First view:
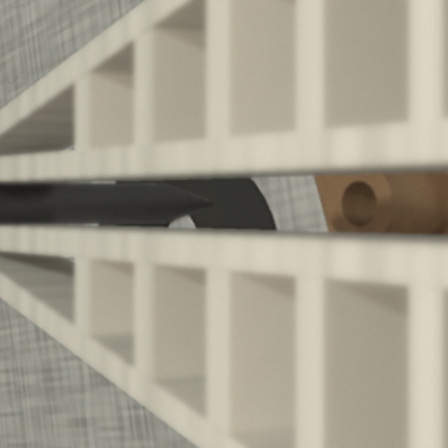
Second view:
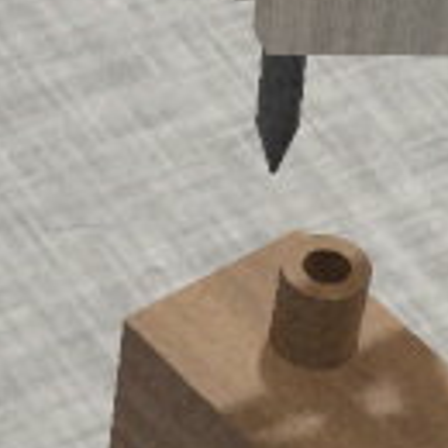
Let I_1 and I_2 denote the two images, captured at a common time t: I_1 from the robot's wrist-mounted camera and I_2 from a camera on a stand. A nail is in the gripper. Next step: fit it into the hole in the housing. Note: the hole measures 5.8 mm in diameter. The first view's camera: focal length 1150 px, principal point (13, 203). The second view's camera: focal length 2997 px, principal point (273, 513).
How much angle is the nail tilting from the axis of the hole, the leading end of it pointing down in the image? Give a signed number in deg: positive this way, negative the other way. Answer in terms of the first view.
+1
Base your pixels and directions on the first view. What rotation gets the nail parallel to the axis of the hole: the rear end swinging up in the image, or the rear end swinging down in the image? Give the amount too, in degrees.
1° down
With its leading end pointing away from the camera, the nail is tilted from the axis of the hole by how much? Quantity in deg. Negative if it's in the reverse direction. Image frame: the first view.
-2
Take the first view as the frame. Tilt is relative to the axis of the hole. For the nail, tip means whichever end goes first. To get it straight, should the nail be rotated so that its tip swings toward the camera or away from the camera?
Away from the camera
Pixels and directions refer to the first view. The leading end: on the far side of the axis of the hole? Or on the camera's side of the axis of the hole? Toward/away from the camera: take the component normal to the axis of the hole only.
far side
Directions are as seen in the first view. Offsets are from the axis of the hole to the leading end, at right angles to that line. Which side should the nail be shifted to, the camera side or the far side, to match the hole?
The camera side, 9 mm.
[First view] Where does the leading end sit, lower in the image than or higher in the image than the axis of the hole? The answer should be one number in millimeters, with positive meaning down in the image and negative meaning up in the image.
-1
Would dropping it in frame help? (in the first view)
Yes
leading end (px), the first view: (211, 203)
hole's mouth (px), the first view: (358, 203)
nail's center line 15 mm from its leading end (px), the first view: (111, 203)
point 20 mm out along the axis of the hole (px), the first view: (240, 207)
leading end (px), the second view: (273, 171)
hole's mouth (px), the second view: (326, 266)
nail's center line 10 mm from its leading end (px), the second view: (279, 104)
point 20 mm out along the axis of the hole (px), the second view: (350, 140)
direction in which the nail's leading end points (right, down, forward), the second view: [-0.07, 0.65, 0.76]
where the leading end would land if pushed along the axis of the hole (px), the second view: (255, 278)
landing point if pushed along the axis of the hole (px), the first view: (308, 200)
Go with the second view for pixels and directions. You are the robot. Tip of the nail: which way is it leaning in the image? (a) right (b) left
a
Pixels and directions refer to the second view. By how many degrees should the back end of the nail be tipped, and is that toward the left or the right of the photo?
3°, toward the right.
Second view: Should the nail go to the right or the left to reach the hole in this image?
The right
